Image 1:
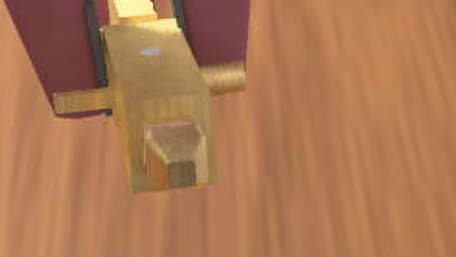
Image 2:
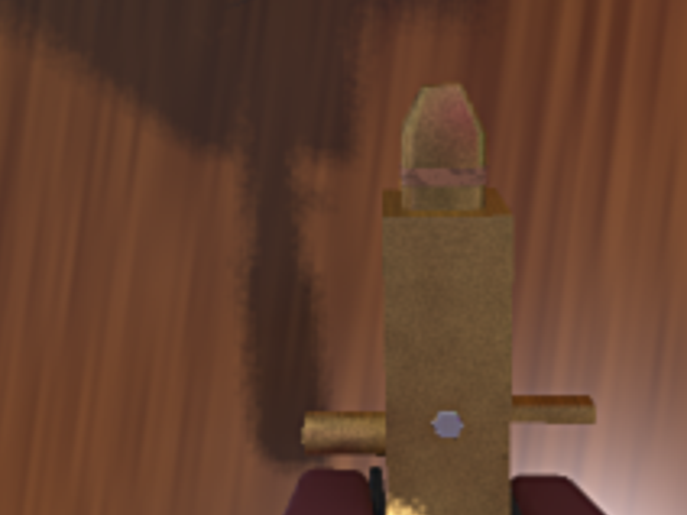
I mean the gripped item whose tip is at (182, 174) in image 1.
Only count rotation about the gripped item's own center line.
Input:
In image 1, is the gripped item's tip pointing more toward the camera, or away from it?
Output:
Toward
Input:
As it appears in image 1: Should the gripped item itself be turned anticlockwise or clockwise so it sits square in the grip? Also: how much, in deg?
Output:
5° anticlockwise
